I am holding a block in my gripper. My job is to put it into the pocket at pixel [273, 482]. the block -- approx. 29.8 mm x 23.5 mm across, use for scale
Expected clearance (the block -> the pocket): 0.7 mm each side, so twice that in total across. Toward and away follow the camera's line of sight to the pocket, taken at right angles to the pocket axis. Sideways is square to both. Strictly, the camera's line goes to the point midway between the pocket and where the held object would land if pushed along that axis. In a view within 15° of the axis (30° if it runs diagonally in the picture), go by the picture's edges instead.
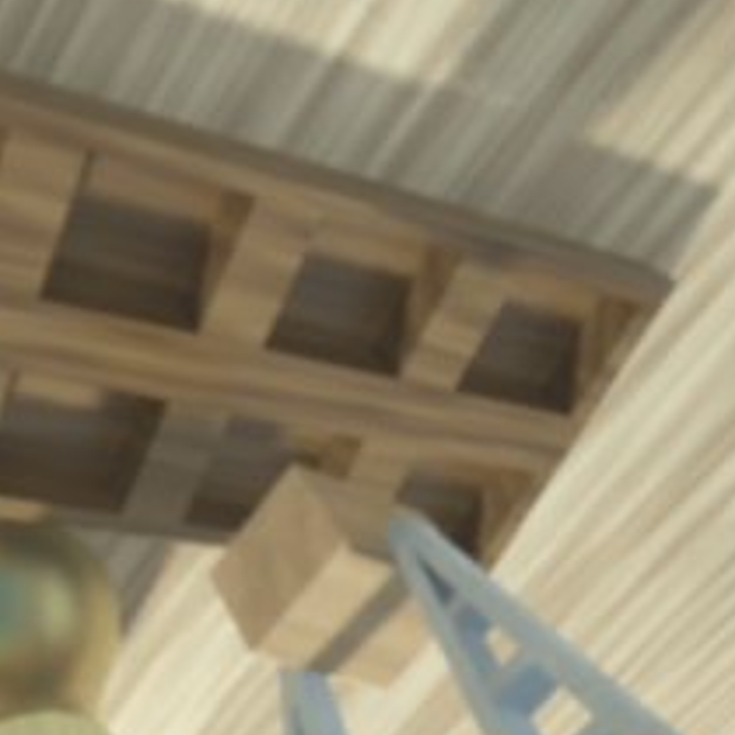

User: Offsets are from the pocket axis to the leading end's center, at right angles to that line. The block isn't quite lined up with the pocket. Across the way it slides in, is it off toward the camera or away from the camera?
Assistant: toward

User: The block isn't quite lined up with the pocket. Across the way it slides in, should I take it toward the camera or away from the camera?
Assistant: away

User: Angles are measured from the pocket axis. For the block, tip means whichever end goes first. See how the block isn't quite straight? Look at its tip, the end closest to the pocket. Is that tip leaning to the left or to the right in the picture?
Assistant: Right

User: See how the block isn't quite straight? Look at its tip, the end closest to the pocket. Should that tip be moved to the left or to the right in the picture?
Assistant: Left

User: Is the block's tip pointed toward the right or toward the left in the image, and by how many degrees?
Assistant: Toward the right, 3.3°

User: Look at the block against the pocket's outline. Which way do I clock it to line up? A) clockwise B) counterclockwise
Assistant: B

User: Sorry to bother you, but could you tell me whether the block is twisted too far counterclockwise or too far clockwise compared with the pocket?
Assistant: Clockwise

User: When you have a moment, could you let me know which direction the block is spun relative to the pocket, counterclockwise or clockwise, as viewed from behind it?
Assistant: Clockwise

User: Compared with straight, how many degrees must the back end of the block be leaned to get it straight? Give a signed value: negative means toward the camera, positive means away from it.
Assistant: -3.3°
